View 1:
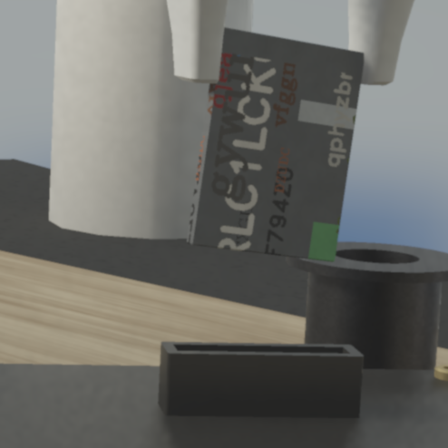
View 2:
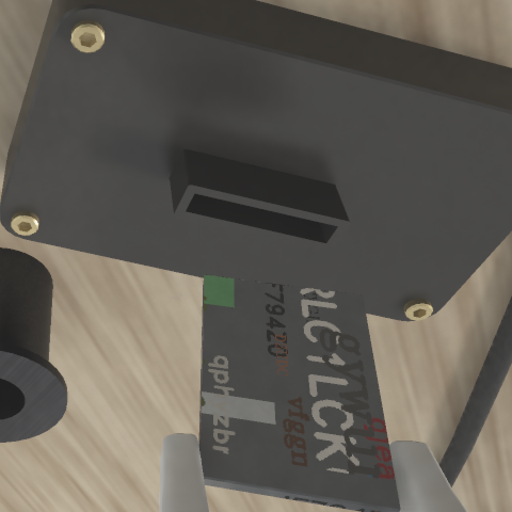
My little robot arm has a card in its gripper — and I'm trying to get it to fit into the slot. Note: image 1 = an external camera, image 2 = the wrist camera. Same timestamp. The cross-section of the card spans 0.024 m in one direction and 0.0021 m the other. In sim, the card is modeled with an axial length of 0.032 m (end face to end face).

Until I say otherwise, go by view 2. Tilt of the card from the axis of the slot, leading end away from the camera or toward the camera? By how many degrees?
1° toward
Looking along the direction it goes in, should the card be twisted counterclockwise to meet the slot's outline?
No.
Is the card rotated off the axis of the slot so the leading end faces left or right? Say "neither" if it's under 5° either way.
right
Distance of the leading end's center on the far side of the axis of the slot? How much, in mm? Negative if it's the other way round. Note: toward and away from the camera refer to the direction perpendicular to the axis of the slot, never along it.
0.9
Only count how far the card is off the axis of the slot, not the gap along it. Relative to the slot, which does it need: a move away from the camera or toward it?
toward
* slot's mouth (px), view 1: [261, 348]
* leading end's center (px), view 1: [261, 253]
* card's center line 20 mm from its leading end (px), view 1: [280, 120]
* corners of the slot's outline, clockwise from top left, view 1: [172, 344], [343, 346], [350, 353], [177, 350]
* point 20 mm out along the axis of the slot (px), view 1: [269, 217]
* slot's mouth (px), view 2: [261, 219]
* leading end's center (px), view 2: [281, 288]
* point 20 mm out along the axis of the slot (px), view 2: [286, 313]
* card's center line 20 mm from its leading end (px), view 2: [290, 407]
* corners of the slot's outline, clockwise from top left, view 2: [194, 193], [338, 226], [326, 243], [185, 211]
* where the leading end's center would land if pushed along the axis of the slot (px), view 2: [264, 222]
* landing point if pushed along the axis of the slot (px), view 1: [256, 347]
